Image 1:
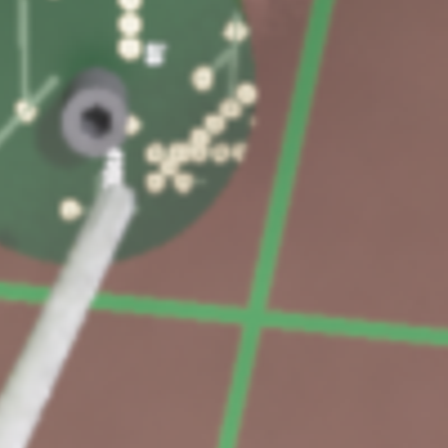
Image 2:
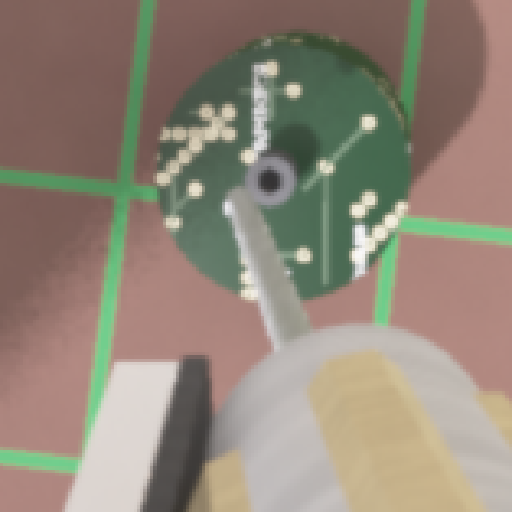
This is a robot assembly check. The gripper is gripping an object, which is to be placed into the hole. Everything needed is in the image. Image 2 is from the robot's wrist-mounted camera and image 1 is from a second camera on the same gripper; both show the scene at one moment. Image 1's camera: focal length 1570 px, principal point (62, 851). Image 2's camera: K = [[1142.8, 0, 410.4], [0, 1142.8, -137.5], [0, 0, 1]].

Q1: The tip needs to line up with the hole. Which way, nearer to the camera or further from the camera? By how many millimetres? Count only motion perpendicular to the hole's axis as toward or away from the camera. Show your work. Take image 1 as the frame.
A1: Image 1: tip at (117, 198), hole at (95, 122)
Image 2: tip at (239, 198), hole at (269, 181)
Let g be the gap along the axis, d the offset away from image 1's camera, and s the offset to the right in image 1
s ≈ 1.9 mm
In image 1 it looks 6.5 mm out along the axis: 0.39 g + 0.92 d - 0.01 s = 6.5
In image 2 it looks 3.5 mm out along the axis: 0.24 g - 0.82 d + 0.52 s = 3.5
Solving: g = 14.2 mm, d = 1.1 mm
Final answer: 1.1 mm nearer
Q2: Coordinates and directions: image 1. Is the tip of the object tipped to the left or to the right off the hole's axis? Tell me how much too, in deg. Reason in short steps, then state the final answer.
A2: Tip at (117, 198)
30 mm back along its center line: (39, 363)
If it were straight, that would be at (125, 367)
The difference has a component of 86.1 px to the left
At about 12.28 px/mm, that's 86.1 / 12.28 = 7.0 mm
Its rear end leans asin(7.0 / 30) = 13° that way, so its tip points to the right
Final answer: 13° right
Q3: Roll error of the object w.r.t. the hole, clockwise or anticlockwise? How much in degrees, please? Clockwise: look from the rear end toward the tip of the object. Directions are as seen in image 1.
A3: Can't tell exactly from this view: probably between 23° clockwise and 7° anticlockwise. A closer look or another angle would help.
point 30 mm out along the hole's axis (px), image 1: (99, 269)
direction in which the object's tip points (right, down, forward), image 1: [0.24, -0.72, 0.65]
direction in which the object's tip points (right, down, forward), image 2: [-0.23, 0.06, 0.97]
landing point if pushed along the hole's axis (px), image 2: (255, 173)
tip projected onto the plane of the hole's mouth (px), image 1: (114, 132)
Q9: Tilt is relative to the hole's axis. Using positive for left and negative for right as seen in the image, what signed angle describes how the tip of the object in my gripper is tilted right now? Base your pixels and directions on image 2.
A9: 14°
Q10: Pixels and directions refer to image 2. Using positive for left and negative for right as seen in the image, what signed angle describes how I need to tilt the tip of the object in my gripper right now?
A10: -14°
